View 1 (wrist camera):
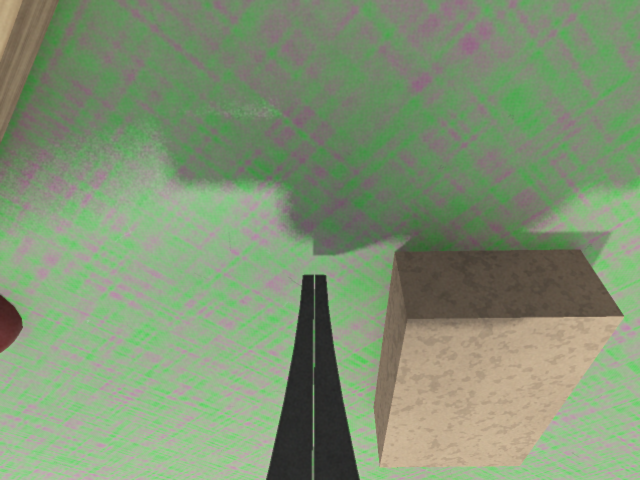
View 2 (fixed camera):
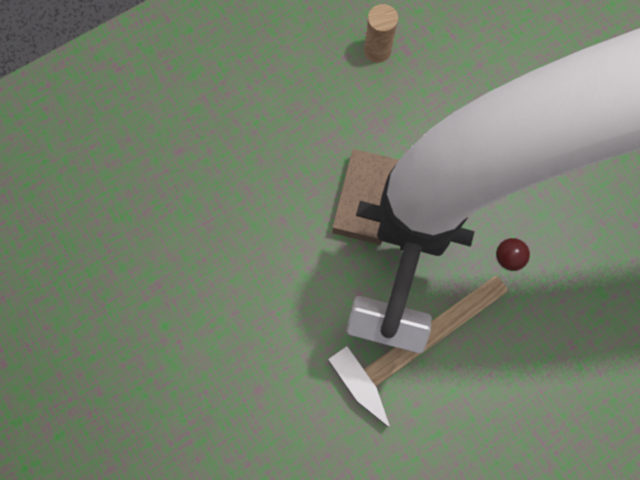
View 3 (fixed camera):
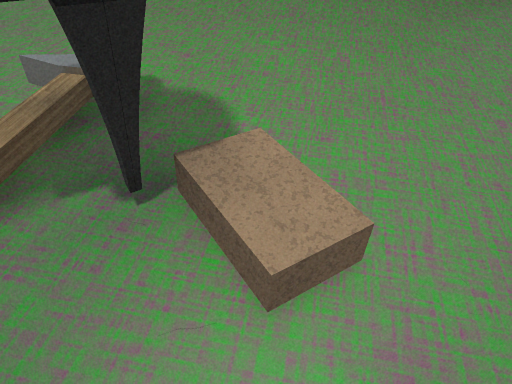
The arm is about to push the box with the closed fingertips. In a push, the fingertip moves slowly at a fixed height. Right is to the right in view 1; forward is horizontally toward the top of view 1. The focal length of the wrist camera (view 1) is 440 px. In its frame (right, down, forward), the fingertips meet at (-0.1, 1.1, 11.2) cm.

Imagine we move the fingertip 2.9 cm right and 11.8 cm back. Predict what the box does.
It slides along with almost no turn.
